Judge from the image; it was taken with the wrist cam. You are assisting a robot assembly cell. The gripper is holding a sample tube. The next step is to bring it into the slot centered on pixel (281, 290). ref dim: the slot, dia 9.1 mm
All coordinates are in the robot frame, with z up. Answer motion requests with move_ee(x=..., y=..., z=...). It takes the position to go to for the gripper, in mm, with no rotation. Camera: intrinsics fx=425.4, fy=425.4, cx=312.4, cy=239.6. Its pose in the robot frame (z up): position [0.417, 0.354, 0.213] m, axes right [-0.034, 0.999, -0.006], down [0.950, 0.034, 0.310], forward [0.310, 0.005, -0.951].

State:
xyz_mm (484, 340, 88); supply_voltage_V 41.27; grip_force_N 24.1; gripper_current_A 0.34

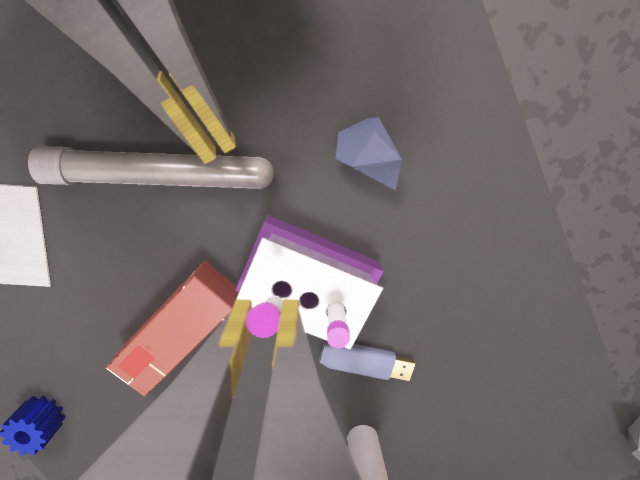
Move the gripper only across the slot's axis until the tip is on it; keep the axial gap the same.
move_ee(x=491, y=341, z=88)
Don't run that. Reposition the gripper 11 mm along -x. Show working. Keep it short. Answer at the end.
Now at (484, 340, 88)
Move by (-11, 0, 0)
x: 484 - 11 = 473
y: 340 + 0 = 340
z: 88 + 0 = 88
So: move_ee(x=473, y=340, z=88)
